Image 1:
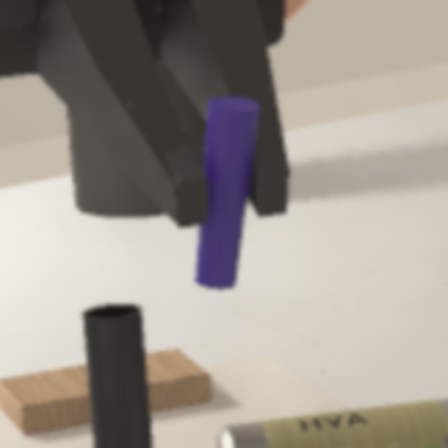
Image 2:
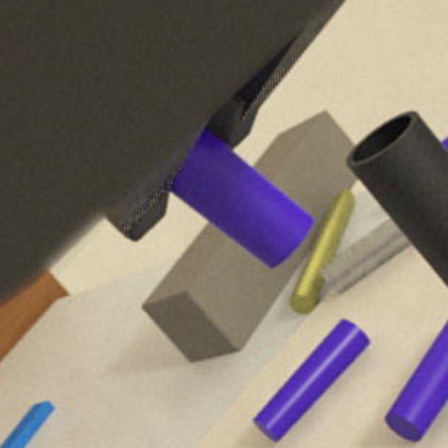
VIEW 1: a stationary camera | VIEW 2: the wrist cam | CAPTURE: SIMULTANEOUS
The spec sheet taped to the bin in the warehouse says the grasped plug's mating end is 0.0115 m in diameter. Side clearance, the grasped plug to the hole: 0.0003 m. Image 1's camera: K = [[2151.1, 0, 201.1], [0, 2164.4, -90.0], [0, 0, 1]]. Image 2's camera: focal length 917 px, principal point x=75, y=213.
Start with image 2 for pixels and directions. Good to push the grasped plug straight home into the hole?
No. Tilt the grasped plug's rear end 11° right and 4° to the near side, pivoting on its leading end. Shift the grasped plug 22 mm right and 19 mm to the far side. Then push it straight in.
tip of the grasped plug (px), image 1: x=215, y=282
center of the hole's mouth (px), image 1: x=112, y=311
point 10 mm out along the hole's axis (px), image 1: x=108, y=269
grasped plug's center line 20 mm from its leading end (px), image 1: x=223, y=204
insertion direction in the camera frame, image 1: [0.08, 0.99, 0.08]
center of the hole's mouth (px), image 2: x=381, y=138
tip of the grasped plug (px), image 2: x=290, y=242
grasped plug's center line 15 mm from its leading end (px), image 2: x=217, y=184
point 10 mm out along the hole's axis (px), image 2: x=345, y=95
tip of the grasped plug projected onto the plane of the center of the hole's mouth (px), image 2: x=295, y=248
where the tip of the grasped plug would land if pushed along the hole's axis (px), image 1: x=215, y=287
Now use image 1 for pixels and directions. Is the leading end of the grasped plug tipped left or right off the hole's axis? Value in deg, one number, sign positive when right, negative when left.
-10
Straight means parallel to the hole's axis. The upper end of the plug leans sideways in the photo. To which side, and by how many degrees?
Right, 10°
